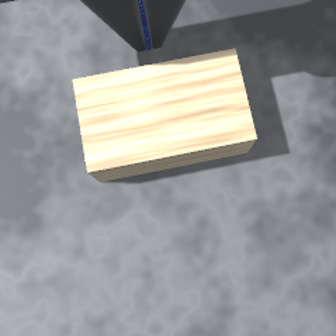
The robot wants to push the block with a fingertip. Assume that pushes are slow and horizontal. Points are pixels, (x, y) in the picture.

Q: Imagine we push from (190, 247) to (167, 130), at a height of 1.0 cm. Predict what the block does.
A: It slides along with almost no turn.
